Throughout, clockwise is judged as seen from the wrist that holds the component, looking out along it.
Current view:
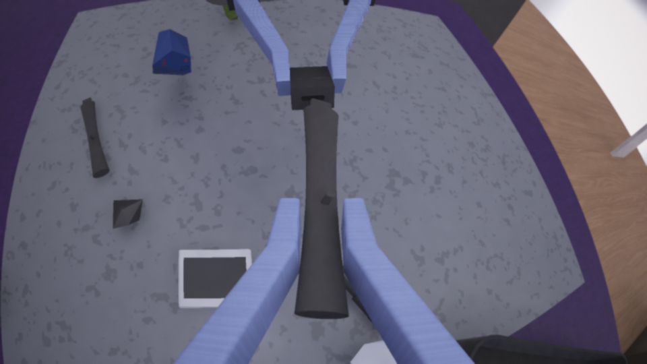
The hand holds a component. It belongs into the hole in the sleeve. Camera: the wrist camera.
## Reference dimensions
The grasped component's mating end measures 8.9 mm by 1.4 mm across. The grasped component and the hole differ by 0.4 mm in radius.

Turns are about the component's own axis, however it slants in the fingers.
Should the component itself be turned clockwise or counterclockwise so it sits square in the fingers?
counterclockwise
